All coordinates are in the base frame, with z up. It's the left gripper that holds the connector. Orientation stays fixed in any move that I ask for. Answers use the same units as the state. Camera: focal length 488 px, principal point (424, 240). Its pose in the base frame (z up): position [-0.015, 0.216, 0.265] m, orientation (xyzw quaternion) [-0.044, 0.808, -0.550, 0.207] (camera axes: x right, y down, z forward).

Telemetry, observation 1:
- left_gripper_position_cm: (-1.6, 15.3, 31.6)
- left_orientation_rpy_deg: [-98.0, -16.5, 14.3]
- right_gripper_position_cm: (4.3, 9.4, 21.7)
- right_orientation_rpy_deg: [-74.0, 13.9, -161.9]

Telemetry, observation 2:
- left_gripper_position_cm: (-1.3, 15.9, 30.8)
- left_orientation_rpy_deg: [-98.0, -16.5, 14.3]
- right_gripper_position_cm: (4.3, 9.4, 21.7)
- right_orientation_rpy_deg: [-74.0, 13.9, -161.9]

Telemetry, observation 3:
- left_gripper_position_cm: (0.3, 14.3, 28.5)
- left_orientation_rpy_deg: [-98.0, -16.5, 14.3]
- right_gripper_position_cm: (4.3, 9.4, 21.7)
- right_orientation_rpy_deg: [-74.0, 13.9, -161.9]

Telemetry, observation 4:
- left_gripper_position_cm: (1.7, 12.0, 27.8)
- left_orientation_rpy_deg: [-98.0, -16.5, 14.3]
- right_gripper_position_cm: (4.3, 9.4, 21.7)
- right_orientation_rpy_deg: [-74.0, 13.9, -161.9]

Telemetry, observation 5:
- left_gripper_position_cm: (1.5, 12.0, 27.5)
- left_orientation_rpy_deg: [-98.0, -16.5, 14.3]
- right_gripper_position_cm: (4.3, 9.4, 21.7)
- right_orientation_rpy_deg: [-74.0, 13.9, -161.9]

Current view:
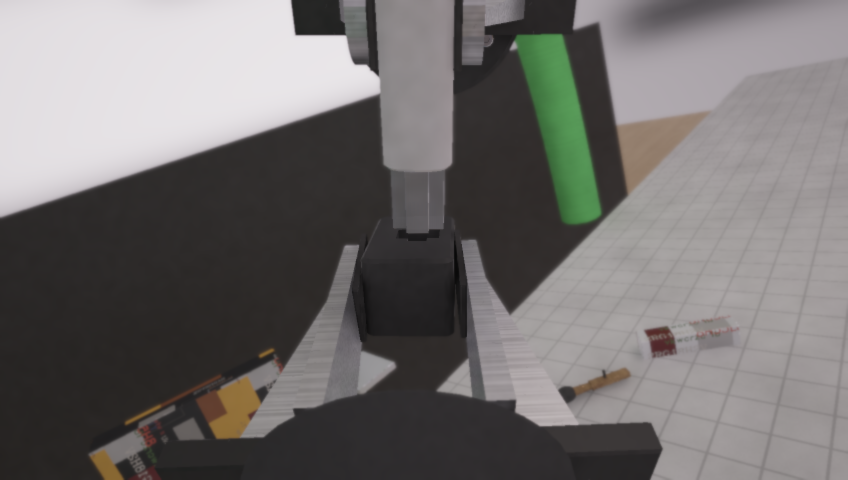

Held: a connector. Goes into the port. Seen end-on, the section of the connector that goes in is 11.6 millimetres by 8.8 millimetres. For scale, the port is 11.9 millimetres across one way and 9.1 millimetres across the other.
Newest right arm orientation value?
[-74.0, 13.9, -161.9]

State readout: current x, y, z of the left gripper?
(1.5, 12.0, 27.5)

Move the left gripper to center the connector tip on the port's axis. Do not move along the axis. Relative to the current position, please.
(0.6, -1.8, 0.1)

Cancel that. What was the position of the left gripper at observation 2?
(-1.3, 15.9, 30.8)
